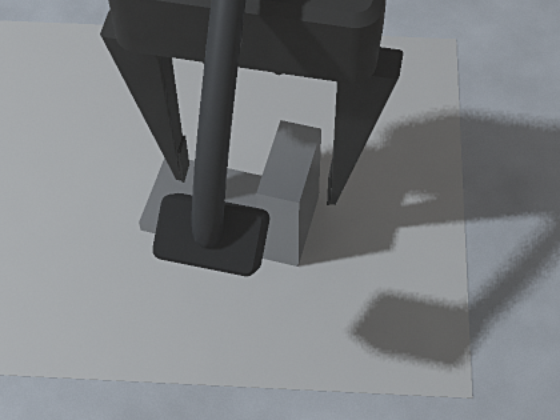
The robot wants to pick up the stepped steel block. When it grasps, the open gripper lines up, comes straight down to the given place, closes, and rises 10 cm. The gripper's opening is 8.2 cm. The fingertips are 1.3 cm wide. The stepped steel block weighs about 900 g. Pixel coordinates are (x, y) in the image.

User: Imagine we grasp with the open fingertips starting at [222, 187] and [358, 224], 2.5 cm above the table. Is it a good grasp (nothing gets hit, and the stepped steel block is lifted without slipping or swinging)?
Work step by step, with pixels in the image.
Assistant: Way in: clear.
The fingers overlap it by 4.5 cm from their tips.
Width at the pads: 2.3 cm
Once gripped, the pads press on it head-on.
Weight: about 900 g
Center of mass: [266, 198], 1.4 cm horizontally from the middle of where it's gripped
The pads can hold that.
Answer: Yes
